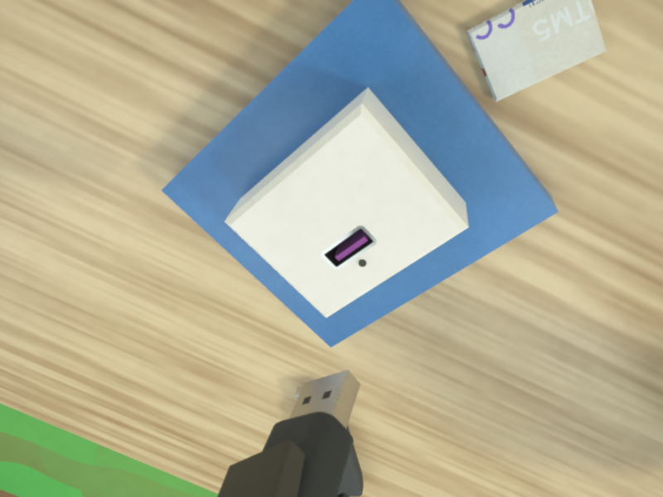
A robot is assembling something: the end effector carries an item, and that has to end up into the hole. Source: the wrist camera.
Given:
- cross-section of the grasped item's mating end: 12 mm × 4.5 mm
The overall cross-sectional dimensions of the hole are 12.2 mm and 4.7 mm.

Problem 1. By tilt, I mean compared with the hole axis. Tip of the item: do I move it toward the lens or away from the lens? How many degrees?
Away from the lens, 6°
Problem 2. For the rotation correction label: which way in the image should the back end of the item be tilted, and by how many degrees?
Right, 7°
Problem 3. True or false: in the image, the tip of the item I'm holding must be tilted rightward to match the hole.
False
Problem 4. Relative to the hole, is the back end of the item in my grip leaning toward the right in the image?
No
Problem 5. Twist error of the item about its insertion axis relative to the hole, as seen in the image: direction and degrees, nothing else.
clockwise 6°
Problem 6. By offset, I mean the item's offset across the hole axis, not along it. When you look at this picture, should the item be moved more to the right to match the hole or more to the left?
left
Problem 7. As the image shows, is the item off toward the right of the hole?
Yes
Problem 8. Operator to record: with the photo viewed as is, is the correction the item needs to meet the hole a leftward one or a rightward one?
Leftward
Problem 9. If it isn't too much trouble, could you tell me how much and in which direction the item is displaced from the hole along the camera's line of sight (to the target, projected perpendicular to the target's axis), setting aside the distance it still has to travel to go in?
13 mm away from the camera
